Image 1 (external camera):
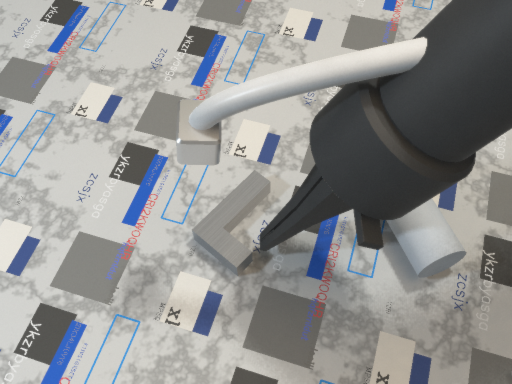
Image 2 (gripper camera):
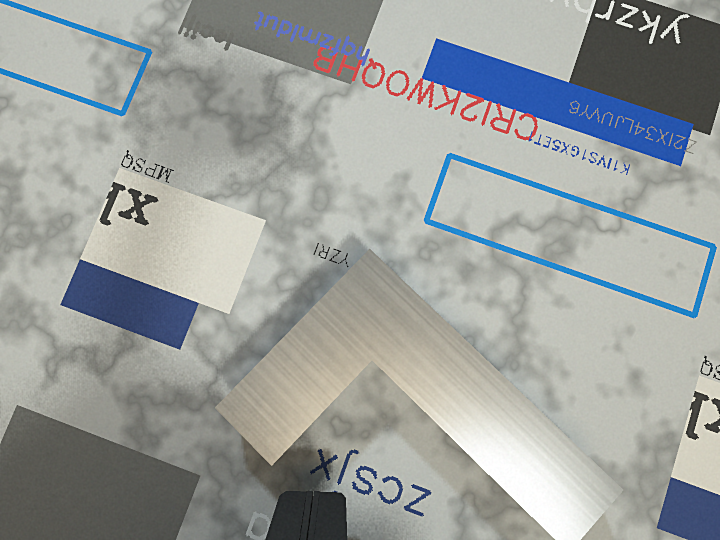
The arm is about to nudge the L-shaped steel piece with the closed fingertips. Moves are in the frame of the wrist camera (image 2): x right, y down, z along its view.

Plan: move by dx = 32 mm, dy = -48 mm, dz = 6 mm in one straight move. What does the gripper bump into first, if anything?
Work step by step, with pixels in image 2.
Path of the gripper's tip: (313, 498) to (454, 281)
Height above the table: 14 mm to 14 mm
After 27 mm, a finger hits the L-shaped steel piece at (411, 394).
Answer: The L-shaped steel piece

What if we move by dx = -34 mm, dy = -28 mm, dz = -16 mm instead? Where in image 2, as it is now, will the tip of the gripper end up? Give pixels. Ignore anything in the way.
(128, 386)
